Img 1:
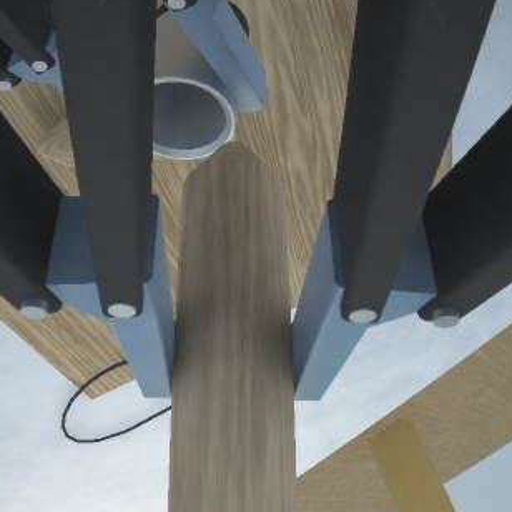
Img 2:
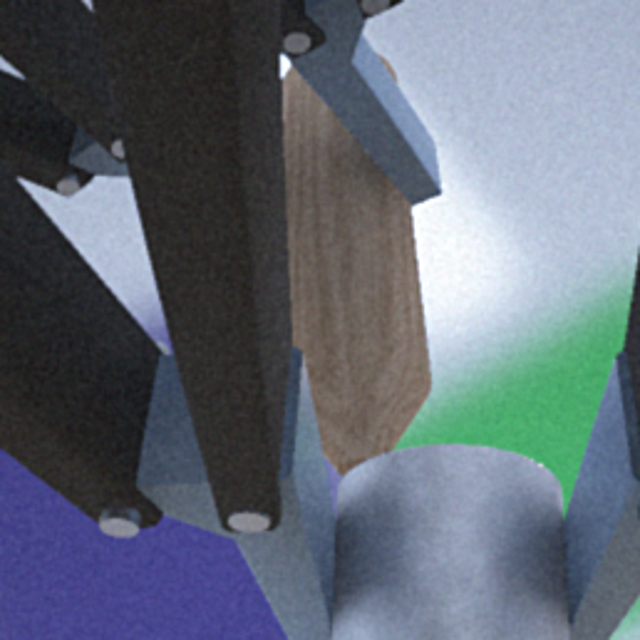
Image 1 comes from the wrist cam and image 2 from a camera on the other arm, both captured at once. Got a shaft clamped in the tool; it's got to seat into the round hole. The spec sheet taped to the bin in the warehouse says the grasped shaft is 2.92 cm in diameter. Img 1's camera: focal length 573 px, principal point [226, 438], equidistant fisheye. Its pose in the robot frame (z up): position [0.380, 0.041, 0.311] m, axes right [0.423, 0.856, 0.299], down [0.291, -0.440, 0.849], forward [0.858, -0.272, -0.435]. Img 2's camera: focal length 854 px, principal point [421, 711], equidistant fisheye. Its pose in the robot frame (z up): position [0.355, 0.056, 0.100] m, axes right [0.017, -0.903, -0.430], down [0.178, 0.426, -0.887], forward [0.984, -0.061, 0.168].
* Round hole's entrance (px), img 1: [177, 121]
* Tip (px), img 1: [233, 149]
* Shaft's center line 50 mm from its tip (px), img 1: [233, 285]
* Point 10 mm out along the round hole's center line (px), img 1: [172, 142]
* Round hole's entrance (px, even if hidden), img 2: [449, 495]
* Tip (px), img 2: [358, 468]
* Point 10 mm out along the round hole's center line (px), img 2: [448, 441]
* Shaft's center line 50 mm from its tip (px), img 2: [347, 264]
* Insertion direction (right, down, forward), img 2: [0.00, 0.98, -0.17]
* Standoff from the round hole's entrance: 9.7 mm
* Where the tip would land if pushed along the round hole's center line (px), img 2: [357, 518]
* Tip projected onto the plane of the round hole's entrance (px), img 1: [236, 129]
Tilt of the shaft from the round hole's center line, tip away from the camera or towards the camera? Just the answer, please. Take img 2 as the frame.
Towards
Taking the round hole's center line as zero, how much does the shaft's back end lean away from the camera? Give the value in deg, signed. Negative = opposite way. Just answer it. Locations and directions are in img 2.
3
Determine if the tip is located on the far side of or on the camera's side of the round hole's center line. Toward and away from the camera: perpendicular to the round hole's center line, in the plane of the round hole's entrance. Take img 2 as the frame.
Far side
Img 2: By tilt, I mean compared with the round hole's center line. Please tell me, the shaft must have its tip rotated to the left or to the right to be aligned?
To the left.
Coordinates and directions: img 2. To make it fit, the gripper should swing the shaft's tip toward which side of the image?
Left
